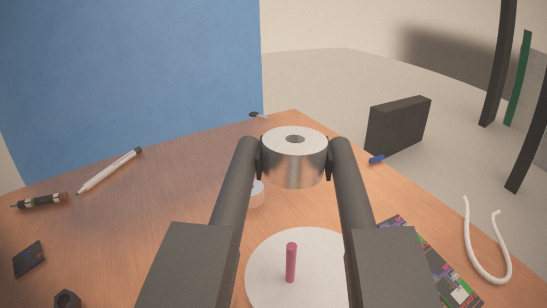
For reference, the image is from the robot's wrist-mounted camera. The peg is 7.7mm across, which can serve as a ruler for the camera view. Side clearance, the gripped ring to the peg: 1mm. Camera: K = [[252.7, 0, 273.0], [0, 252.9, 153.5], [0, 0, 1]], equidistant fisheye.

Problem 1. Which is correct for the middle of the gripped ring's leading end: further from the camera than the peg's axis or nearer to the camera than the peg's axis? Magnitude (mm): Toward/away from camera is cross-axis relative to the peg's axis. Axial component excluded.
0 mm
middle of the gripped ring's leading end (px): x=293, y=171
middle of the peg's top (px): x=291, y=246
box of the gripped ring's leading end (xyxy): [262, 156, 323, 190]
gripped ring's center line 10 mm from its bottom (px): x=294, y=154
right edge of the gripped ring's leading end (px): x=323, y=172
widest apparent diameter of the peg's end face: 11 px
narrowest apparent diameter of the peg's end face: 9 px
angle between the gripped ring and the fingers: 93°
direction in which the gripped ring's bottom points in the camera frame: [-0.01, 0.87, 0.49]
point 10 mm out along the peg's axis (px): x=292, y=237
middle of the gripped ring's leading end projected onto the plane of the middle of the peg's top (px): x=290, y=246
